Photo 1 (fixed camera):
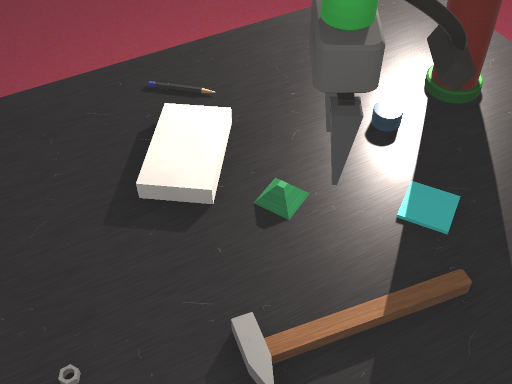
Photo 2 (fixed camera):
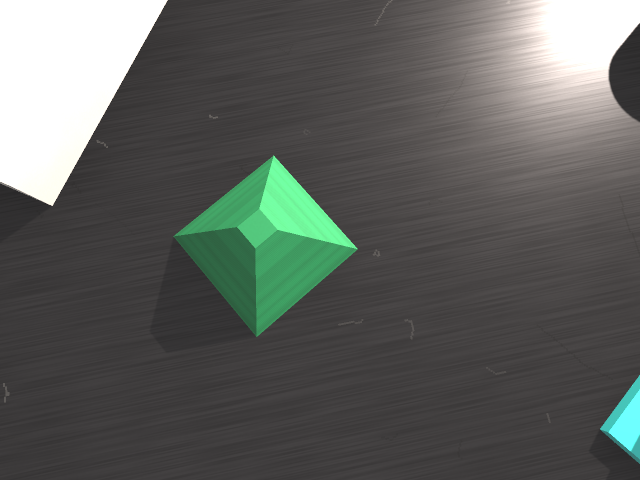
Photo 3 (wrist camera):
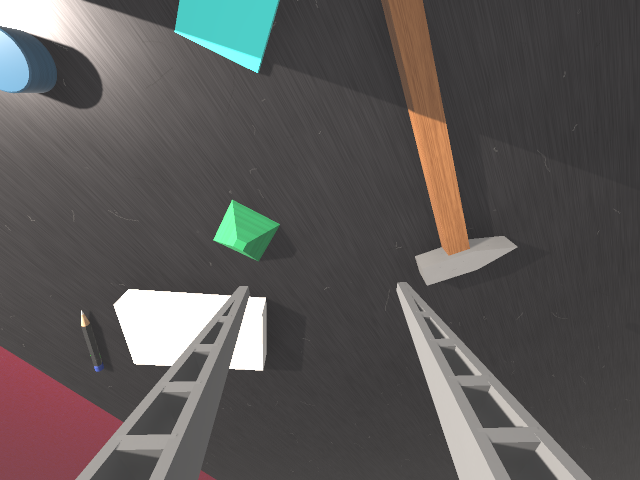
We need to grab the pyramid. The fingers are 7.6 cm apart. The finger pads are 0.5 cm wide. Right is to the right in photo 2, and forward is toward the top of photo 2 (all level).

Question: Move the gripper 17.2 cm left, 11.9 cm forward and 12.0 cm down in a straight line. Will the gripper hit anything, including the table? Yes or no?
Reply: No
